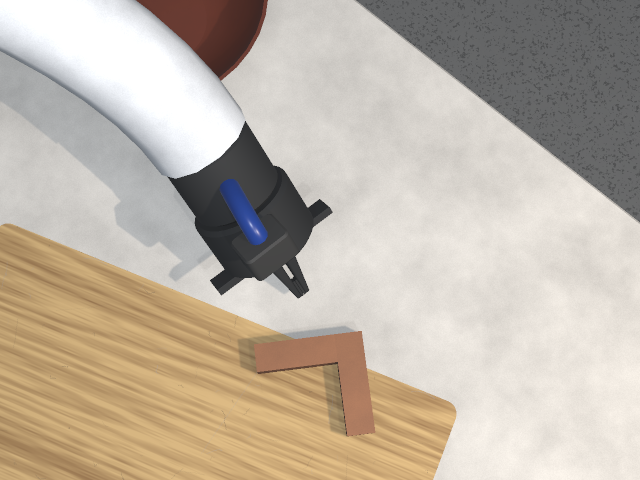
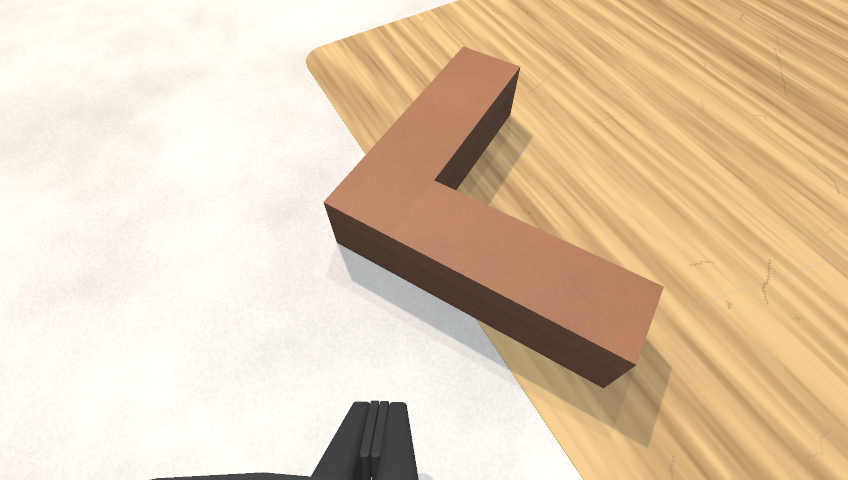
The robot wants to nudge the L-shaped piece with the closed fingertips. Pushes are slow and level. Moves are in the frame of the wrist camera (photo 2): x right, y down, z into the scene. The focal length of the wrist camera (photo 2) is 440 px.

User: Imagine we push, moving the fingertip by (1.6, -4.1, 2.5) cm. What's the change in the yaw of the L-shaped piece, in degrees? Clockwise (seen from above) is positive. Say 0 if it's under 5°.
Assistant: 0
